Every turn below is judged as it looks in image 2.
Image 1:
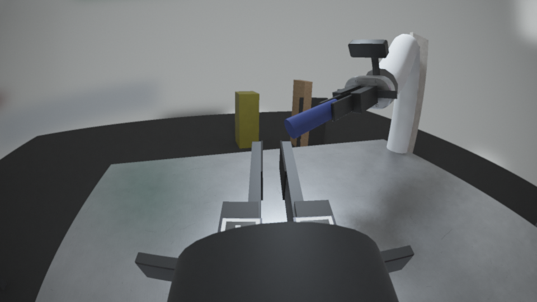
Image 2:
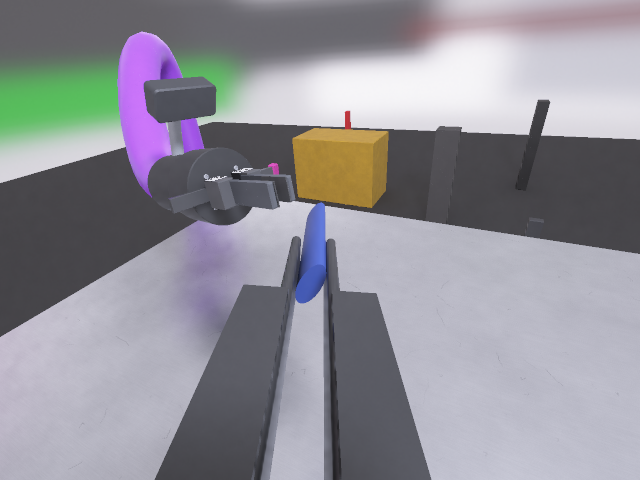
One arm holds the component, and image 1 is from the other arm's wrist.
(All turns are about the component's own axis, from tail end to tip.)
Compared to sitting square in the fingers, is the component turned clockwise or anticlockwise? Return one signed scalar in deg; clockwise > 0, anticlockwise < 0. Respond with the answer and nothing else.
25

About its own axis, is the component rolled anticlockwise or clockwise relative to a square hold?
clockwise
